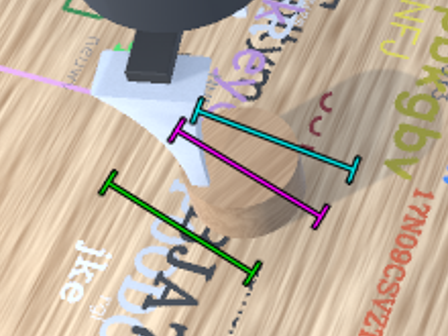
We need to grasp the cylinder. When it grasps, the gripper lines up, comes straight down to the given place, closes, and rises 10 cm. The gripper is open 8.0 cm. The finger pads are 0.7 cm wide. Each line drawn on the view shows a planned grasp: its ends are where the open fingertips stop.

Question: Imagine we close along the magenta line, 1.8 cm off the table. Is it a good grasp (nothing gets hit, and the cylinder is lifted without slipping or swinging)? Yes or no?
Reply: Yes
